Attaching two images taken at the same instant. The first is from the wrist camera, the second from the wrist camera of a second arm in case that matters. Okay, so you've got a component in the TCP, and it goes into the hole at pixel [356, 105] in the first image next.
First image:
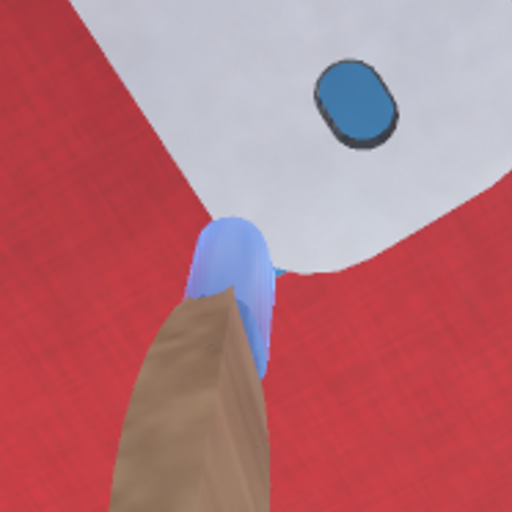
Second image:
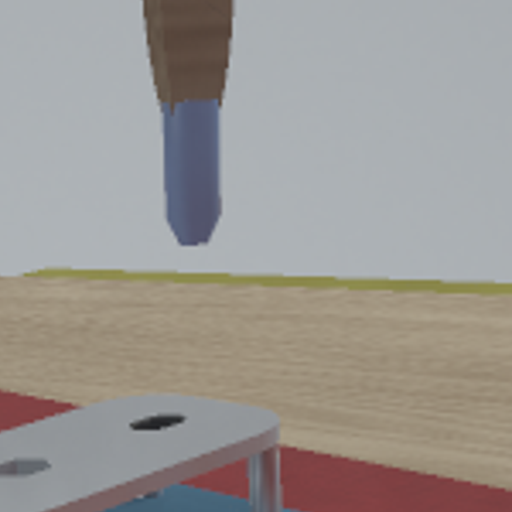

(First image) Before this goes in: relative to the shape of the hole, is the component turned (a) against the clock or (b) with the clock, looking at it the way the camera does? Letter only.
b

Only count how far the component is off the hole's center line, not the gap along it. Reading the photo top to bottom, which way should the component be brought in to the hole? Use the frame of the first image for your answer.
Toward the top

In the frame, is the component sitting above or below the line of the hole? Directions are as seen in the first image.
Below

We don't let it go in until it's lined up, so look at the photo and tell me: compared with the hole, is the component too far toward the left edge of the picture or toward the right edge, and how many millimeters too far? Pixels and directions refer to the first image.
Toward the left edge, 9.9 mm

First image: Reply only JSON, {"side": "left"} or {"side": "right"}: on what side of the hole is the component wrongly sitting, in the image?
{"side": "left"}

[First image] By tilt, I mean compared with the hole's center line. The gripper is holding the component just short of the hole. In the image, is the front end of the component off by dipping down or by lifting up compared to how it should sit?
up

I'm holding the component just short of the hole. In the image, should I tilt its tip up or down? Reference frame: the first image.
Down

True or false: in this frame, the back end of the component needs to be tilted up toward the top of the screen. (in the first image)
True
